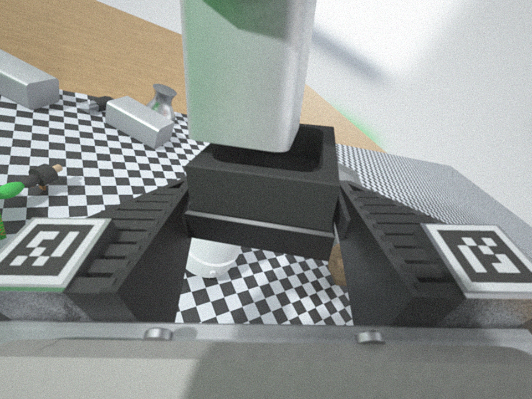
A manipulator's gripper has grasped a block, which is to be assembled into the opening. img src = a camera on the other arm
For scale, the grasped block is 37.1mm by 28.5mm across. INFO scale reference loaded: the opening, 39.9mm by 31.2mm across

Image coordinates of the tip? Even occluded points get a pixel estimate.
[251, 131]
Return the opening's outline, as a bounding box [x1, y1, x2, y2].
[205, 120, 323, 174]
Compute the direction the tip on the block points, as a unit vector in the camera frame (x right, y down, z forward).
[-0.08, 0.88, 0.47]
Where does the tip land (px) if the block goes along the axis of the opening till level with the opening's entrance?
[251, 138]
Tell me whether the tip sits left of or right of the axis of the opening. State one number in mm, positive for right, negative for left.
-7.8
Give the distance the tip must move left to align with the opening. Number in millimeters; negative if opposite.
-7.8
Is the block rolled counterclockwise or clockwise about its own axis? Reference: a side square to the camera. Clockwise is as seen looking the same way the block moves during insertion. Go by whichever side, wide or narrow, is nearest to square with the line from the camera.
clockwise
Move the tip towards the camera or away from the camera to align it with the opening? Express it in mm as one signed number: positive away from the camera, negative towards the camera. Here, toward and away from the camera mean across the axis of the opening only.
-1.5
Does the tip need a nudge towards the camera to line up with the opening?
yes
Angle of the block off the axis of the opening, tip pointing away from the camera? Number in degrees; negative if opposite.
-5
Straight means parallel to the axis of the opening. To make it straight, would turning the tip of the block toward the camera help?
No
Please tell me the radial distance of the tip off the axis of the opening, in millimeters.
8.0 mm
